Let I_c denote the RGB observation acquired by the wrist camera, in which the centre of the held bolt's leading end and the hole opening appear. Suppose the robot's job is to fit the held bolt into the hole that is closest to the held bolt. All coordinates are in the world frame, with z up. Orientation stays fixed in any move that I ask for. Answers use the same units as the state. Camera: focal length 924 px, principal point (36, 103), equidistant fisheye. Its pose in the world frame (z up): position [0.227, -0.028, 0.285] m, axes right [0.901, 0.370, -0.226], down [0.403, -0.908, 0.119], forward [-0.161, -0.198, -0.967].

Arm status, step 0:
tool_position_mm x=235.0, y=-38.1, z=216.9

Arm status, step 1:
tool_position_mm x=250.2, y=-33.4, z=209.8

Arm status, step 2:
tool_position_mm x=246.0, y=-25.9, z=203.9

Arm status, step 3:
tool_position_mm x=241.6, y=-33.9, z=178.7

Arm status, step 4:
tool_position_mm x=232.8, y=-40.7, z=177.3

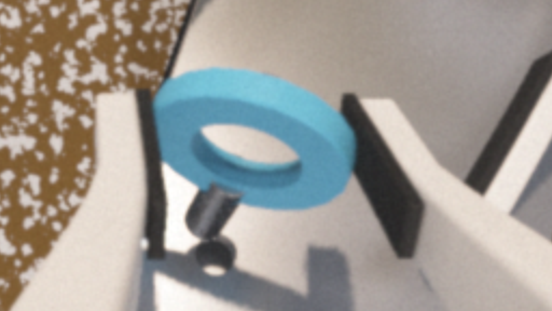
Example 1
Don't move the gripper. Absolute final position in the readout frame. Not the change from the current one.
x=232.8, y=-40.7, z=177.3

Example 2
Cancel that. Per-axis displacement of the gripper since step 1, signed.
x=-17.4, y=-7.3, z=-32.5

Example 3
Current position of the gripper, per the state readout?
x=232.8, y=-40.7, z=177.3

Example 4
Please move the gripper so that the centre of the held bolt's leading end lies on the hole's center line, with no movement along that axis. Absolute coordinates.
x=236.6, y=-40.9, z=177.6
